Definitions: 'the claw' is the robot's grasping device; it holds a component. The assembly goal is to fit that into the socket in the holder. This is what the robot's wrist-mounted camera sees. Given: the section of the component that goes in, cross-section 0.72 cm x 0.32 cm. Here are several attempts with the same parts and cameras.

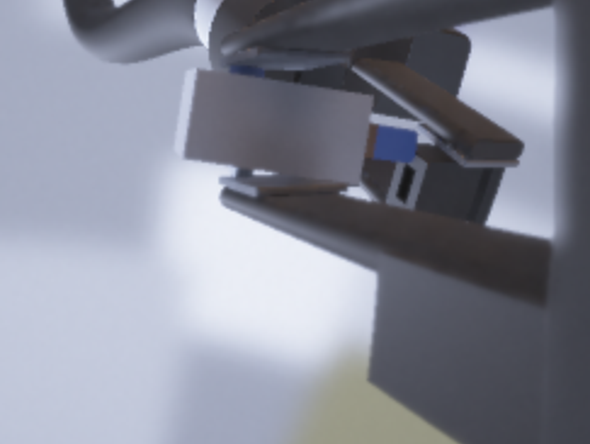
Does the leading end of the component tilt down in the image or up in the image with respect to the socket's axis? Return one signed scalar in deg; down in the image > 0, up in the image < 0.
5.1

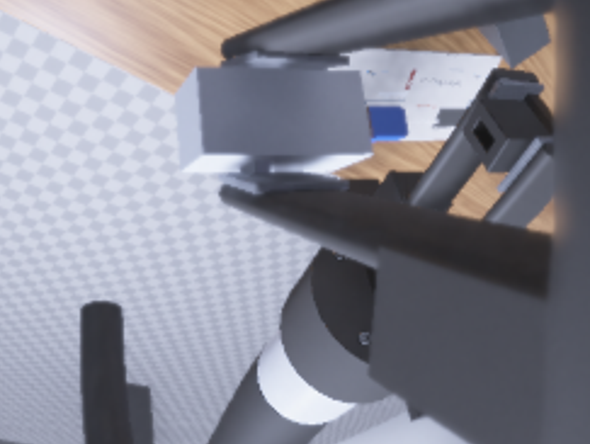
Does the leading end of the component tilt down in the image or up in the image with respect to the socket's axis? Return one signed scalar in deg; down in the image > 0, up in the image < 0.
-1.2

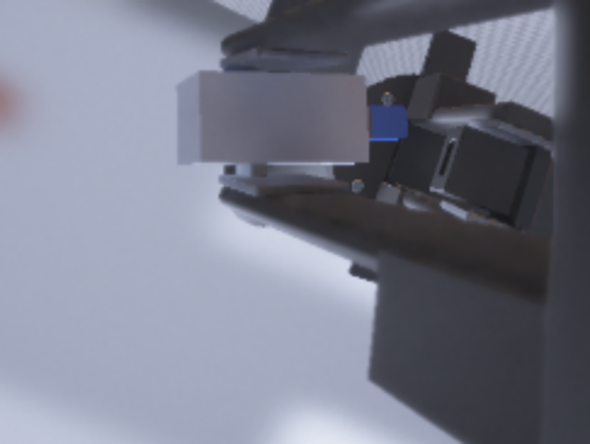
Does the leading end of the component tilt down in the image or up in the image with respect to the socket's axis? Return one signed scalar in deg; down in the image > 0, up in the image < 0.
-15.7

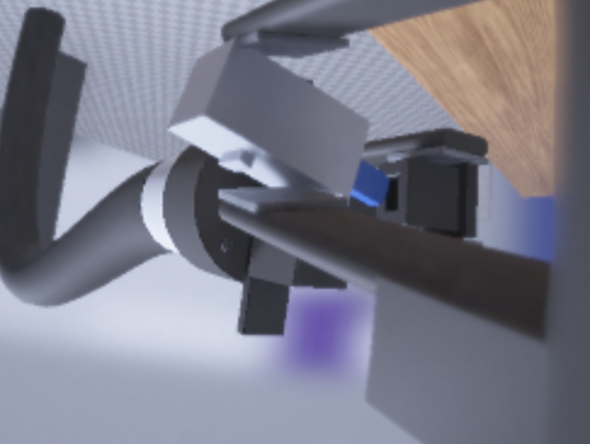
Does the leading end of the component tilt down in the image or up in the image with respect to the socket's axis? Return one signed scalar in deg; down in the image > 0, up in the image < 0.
16.2

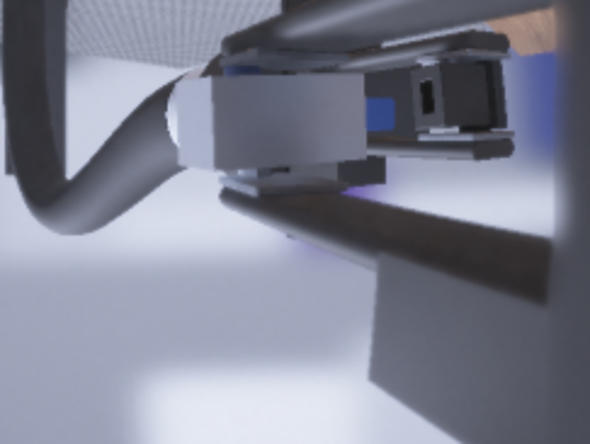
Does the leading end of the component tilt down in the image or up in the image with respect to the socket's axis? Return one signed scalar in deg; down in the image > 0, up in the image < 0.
-1.1

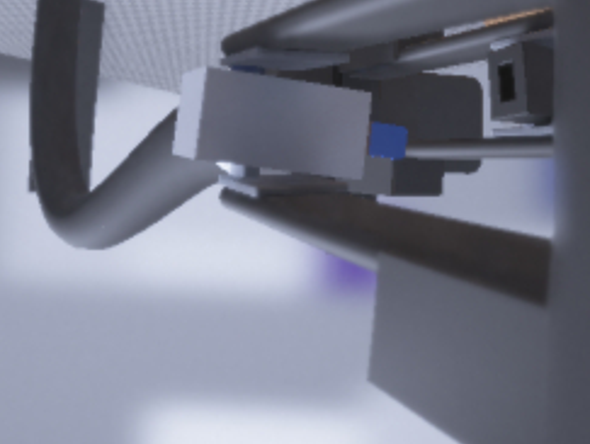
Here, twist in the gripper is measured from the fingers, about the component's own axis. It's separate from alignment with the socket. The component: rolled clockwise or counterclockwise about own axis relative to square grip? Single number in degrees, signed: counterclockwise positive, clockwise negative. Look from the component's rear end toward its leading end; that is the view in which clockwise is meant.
0.0
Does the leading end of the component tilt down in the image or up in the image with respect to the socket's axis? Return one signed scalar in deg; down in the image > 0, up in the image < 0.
3.7

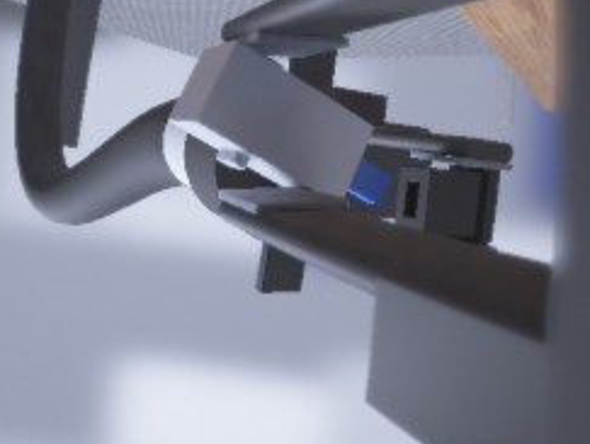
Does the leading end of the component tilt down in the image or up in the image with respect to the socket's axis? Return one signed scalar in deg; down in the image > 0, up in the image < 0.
19.8
